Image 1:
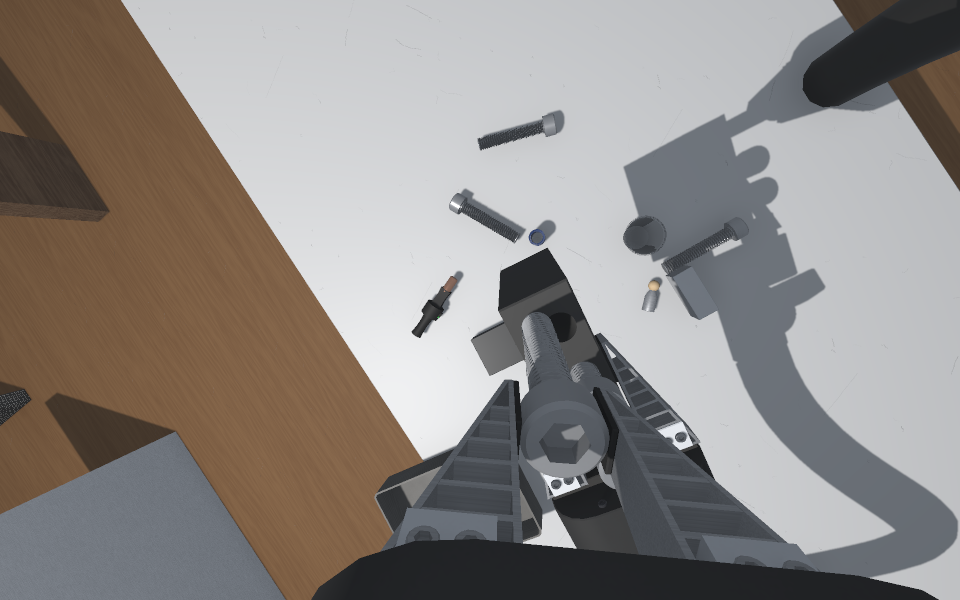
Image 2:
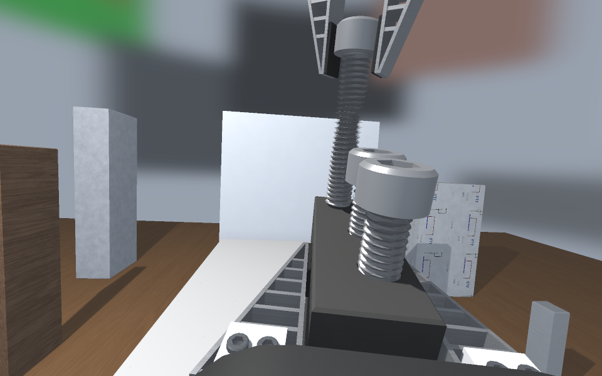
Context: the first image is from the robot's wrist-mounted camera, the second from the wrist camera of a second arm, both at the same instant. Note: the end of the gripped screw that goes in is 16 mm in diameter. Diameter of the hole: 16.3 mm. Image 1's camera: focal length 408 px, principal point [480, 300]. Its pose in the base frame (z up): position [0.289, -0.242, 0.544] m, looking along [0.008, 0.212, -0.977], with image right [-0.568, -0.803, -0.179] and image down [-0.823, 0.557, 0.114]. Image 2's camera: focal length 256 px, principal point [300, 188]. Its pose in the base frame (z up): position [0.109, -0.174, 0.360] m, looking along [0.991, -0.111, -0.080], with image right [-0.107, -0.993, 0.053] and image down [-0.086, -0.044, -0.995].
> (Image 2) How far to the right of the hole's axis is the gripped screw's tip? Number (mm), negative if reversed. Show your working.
Leading end at [337, 203], hole at [355, 210]
Gap along the axis ≈ 1.4 mm
Pushed straight in, it lands at [337, 205]
Its miss has a component of 18.8 px left
Scale that way ≈ 1.67 px/mm
Offset = 18.8 / 1.67 = 11.3 mm
Final answer: -11.3
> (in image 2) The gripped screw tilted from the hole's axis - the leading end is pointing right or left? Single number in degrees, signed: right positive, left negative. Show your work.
Leading end at [337, 203]
50 mm back along its center line: [348, 120]
If it were straight, that would be at [347, 120]
The difference has a component of 0.8 px right
At about 1.79 px/mm, that's 0.8 / 1.79 = 0.4 mm
Its back end leans asin(0.4 / 50) = 0° that way
Final answer: 0
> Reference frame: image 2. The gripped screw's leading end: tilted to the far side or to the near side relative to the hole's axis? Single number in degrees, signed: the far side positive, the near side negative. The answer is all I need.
0
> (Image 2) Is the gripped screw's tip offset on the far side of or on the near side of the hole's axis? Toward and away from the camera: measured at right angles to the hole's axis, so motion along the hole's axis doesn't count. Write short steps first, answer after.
Image 2: leading end at [337, 203], hole at [355, 210]
Image 1: leading end at [536, 326], hole at [560, 327]
Let g be the gap along the axis, d the offset away from image 2's camera, and s the offset to the right in image 2
s ≈ -11.2 mm
In image 2 it looks 2.8 mm out along the axis: 0.94 g + 0.34 d + 0.01 s = 2.8
In image 1 it looks -4.6 mm out along the axis: 0.36 g - 0.93 d + 0.06 s = -4.6
Solving: g = 1.4 mm, d = 4.8 mm
Final answer: far side
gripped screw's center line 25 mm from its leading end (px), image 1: [541, 344]
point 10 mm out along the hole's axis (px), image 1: [563, 334]
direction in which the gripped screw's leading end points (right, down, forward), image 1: [0.05, -0.27, 0.96]
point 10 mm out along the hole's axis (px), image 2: [358, 194]
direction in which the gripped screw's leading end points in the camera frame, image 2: [-0.08, 0.96, 0.27]
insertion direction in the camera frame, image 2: [-0.07, 0.96, 0.28]
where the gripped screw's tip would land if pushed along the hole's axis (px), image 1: [536, 325]
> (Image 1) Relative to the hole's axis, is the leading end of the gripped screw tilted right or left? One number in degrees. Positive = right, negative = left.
0
